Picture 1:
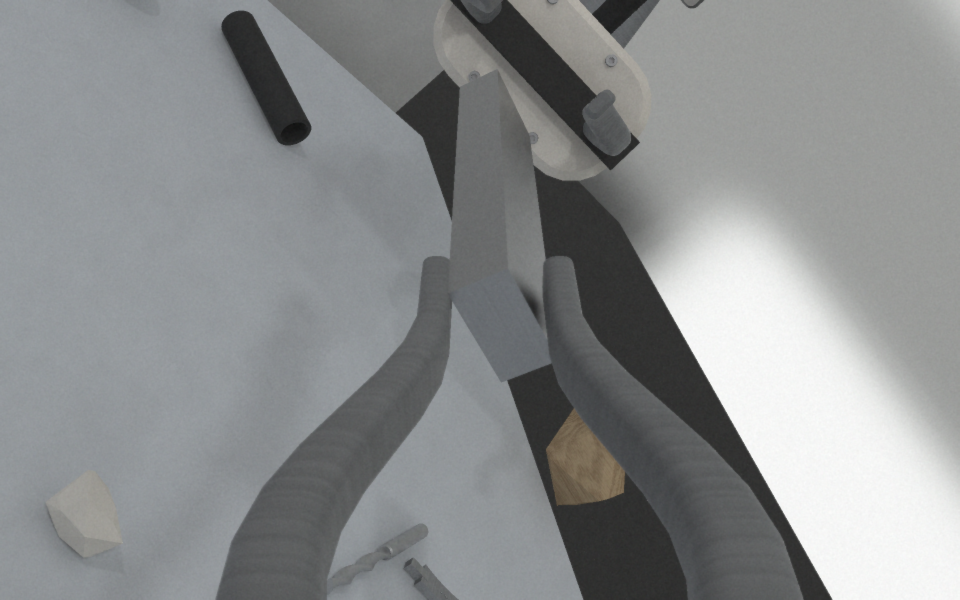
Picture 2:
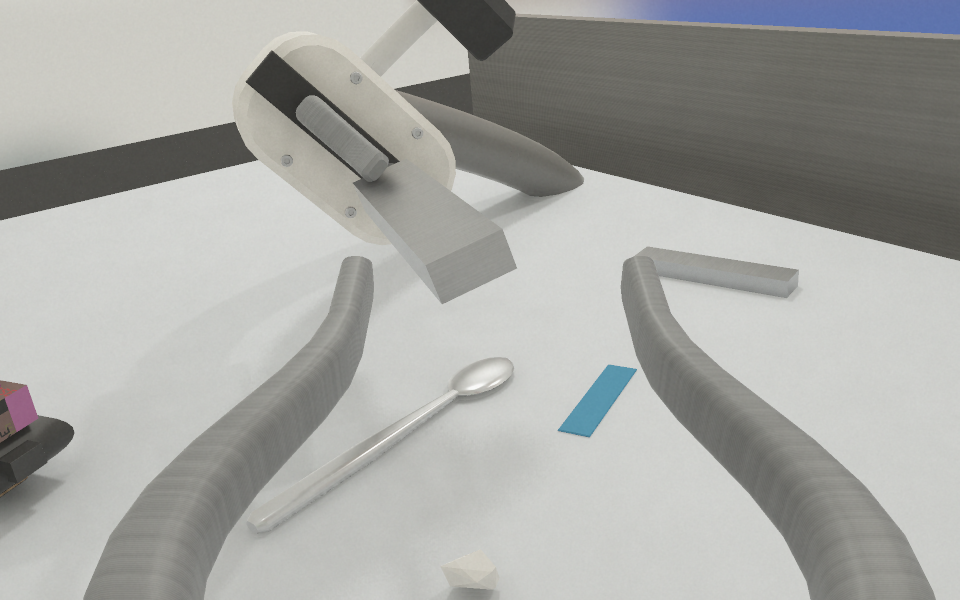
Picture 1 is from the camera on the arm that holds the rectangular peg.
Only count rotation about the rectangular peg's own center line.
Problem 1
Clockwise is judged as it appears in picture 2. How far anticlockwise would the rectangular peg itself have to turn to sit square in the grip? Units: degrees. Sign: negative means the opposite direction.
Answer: 26

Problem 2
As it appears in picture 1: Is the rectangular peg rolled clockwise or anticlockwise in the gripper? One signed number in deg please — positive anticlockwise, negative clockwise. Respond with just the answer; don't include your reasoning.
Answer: 26

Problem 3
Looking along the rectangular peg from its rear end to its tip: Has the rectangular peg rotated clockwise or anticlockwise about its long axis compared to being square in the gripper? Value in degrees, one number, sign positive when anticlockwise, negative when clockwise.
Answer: 26

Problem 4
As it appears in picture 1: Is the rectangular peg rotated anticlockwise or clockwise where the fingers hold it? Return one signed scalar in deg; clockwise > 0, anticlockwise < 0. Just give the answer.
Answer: -26
